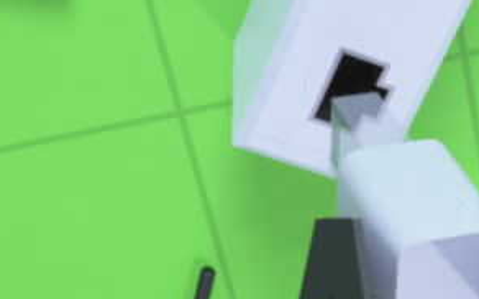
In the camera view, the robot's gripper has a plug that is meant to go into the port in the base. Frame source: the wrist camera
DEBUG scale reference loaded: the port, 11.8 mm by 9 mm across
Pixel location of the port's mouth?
[348, 92]
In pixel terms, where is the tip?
[352, 130]
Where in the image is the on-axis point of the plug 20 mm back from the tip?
[403, 211]
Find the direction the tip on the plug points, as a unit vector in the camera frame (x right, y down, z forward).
[-0.26, -0.41, 0.87]
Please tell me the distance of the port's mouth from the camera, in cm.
18.9 cm
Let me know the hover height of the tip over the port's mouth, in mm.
15.2
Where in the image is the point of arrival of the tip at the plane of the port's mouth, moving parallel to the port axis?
[344, 80]
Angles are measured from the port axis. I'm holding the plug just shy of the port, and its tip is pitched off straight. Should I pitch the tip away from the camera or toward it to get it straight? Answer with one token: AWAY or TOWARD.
AWAY
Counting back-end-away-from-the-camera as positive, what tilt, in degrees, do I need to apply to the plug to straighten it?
-4 degrees
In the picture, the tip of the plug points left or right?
left
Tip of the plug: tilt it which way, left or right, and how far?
13° to the right
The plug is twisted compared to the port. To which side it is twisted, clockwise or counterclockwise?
Counterclockwise
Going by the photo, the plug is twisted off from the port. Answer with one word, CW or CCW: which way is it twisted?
CCW
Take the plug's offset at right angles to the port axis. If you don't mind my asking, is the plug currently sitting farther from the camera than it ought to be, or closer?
closer
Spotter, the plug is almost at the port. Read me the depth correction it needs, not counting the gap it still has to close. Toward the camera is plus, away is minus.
-2.1 mm
